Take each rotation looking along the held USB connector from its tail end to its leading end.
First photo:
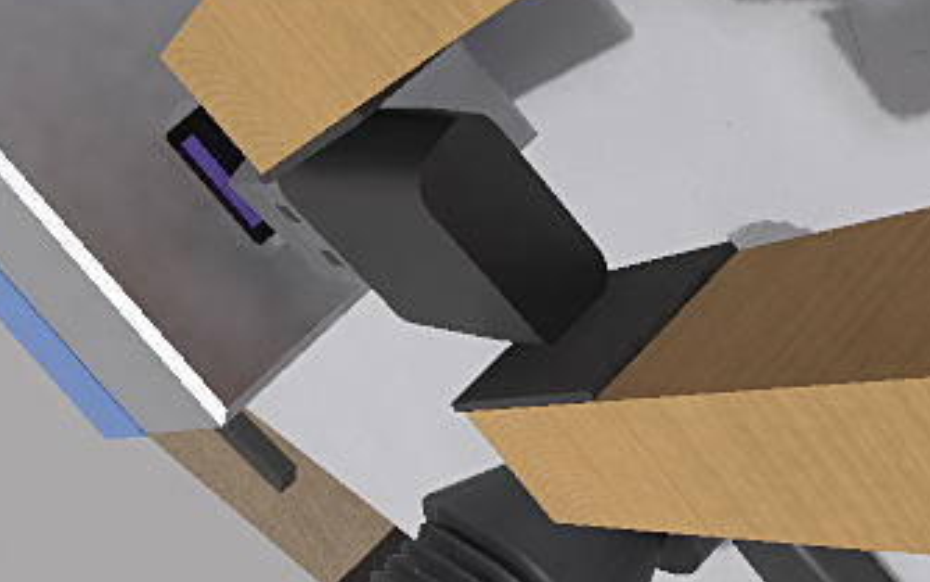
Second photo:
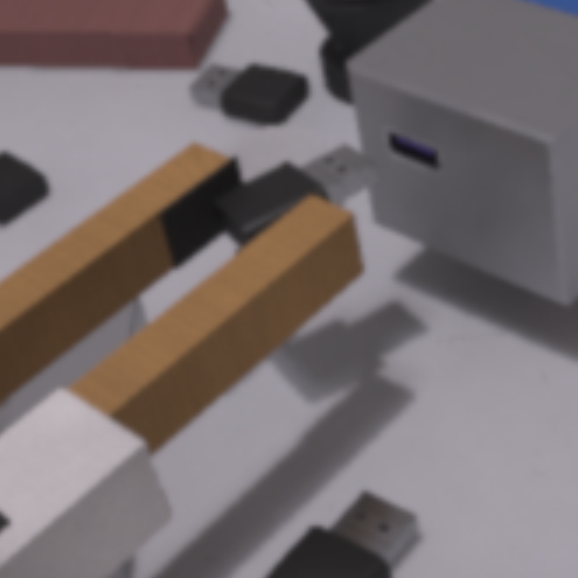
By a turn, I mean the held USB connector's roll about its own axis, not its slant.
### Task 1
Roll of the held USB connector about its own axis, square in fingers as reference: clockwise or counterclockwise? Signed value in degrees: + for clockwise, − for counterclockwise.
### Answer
-10
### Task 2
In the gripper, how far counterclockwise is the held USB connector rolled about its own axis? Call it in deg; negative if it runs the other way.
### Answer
10
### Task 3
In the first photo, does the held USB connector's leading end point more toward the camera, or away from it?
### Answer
Away
